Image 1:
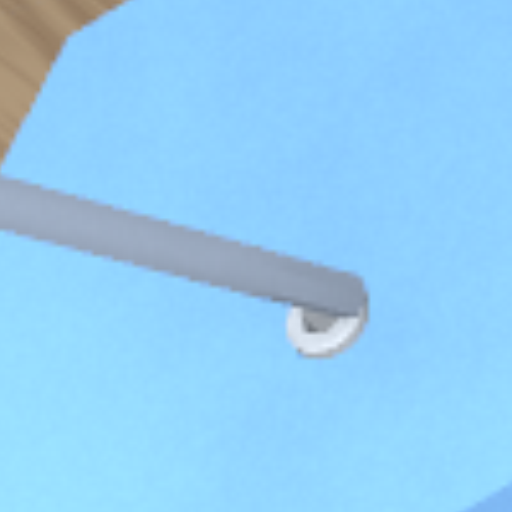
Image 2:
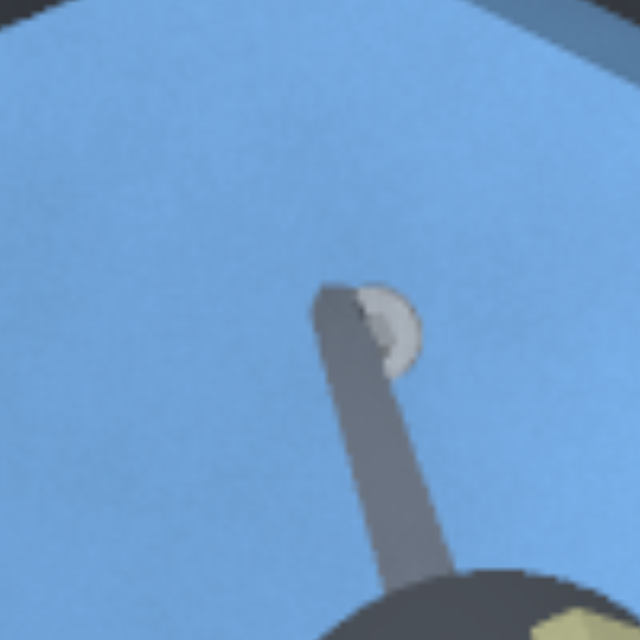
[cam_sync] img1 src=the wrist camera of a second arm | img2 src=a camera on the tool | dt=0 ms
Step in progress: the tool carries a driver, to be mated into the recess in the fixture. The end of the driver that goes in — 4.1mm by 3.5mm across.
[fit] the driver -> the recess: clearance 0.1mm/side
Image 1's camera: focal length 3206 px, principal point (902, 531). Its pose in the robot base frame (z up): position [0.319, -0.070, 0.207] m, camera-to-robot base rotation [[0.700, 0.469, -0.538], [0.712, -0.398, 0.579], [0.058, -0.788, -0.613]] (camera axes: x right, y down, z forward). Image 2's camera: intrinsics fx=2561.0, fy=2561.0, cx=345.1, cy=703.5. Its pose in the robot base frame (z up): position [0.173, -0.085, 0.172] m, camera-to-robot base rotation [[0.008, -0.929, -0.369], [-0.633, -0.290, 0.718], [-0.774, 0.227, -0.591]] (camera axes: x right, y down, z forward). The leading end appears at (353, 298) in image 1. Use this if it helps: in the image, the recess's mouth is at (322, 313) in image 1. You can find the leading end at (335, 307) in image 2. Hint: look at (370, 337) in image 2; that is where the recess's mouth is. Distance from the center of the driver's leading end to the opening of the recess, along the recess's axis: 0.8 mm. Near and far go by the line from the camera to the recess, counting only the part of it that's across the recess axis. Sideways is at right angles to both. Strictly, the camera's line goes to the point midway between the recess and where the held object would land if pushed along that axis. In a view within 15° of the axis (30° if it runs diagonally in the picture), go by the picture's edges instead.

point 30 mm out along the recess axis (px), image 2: (217, 438)

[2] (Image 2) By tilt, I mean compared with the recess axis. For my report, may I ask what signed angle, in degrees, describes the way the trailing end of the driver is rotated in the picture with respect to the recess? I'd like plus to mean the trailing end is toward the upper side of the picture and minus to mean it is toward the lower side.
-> -1.9°

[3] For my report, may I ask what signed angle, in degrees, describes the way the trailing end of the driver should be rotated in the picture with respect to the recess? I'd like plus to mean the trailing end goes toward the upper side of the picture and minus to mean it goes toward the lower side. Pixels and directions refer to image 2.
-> +1.9°

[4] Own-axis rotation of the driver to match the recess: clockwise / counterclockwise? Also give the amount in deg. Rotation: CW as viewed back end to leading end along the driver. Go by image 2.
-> Unclear from this view: probably between 8.0 degrees clockwise and 21.0 degrees counterclockwise. A closer look or another angle would help.
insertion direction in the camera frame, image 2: [0.34, -0.34, 0.88]
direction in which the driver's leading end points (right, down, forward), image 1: [0.57, 0.13, 0.81]
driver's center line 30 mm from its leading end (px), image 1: (78, 223)

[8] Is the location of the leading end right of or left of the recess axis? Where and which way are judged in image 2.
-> left

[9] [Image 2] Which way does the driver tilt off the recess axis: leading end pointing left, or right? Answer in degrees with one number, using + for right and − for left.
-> -24.6

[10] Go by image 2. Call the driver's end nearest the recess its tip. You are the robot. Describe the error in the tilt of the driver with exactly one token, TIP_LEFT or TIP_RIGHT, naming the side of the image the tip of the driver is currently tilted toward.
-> TIP_LEFT
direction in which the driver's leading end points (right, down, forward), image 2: [-0.08, -0.39, 0.92]
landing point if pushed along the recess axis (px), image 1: (357, 303)
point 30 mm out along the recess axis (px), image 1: (143, 109)
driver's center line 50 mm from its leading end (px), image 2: (403, 527)

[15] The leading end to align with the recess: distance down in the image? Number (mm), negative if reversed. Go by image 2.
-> 2.3

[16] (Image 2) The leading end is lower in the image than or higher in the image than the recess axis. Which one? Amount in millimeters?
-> higher, 2.3 mm
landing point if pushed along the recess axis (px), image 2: (339, 304)

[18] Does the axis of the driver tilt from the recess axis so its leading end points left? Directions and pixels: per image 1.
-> no
